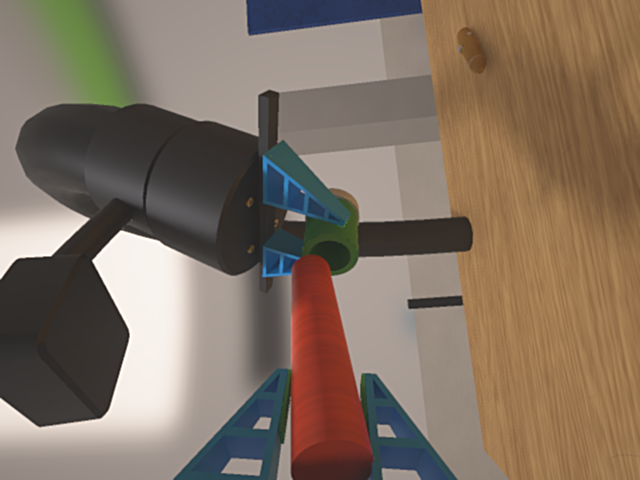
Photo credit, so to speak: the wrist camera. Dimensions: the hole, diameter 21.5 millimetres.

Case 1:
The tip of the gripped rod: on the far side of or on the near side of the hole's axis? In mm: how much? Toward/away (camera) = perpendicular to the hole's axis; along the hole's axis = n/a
7.1 mm to the far side
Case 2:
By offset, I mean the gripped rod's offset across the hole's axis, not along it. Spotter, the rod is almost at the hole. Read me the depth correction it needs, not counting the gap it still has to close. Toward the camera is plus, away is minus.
+7.1 mm
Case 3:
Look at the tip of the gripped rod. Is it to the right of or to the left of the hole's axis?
Left
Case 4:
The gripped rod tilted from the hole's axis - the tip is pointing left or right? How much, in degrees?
7 deg left
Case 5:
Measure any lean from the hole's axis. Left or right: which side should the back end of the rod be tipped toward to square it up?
Left
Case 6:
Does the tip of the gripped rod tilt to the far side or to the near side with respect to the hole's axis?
Far side
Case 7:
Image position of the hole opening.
x=330, y=256
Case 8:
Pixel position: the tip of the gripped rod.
x=310, y=272
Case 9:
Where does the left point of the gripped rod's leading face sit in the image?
x=291, y=271
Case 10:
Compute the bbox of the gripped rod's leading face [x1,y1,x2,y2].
[291, 254, 329, 288]
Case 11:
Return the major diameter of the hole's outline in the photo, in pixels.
42
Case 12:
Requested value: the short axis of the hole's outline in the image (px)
30
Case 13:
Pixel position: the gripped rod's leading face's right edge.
x=329, y=272
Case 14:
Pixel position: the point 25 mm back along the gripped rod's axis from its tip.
x=313, y=298
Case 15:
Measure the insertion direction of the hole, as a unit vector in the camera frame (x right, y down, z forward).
[0.06, -0.64, 0.76]
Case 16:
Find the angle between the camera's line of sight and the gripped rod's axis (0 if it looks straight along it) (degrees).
28
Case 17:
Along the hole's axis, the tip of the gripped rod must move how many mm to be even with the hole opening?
5.4 mm
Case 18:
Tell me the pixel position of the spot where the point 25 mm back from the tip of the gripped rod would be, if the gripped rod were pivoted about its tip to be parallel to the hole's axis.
x=306, y=311
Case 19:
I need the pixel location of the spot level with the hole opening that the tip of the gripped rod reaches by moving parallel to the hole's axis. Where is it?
x=311, y=264
